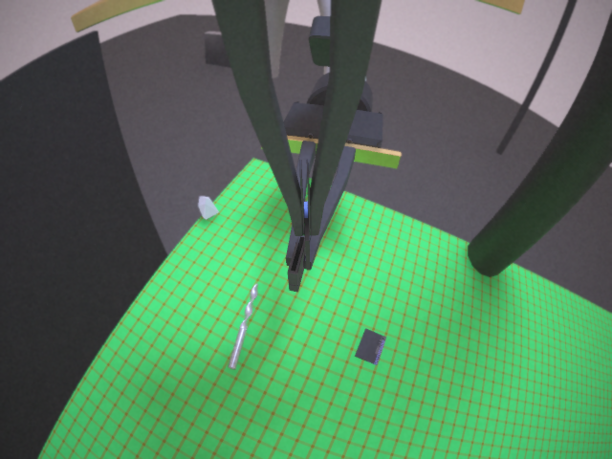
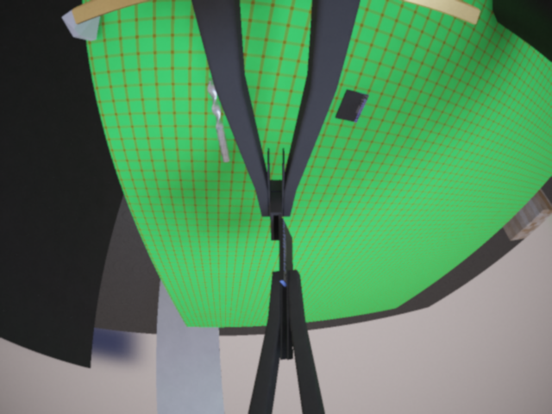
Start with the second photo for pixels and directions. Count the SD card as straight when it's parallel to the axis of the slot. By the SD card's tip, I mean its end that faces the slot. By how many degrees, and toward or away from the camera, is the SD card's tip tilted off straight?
5.7 degrees, toward the camera.
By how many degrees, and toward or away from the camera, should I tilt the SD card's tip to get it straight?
5.7 degrees, away from the camera.
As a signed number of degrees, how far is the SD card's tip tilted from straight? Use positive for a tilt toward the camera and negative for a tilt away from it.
+5.7°
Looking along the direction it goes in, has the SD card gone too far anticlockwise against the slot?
Yes
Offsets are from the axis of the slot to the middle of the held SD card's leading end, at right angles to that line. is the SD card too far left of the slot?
no
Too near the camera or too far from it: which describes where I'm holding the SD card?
Too near the camera.
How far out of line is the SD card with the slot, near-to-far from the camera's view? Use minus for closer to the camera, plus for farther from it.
-1.4 mm
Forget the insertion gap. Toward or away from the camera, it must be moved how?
Away from the camera
